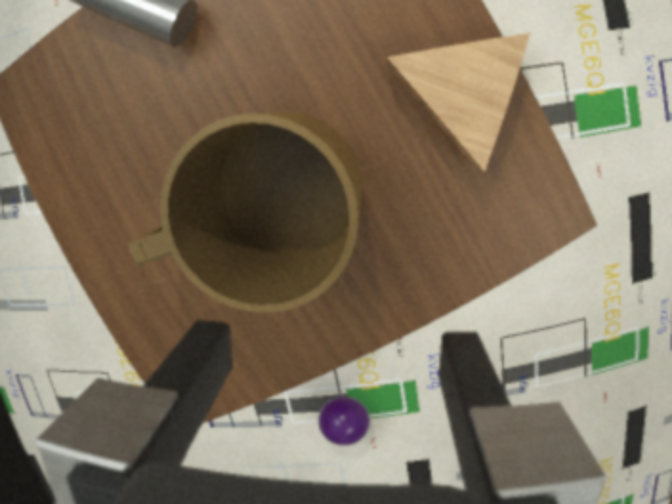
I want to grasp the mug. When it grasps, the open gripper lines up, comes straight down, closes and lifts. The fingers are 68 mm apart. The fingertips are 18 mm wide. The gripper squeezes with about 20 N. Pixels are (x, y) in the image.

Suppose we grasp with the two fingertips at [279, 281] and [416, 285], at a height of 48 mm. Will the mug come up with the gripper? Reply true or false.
false
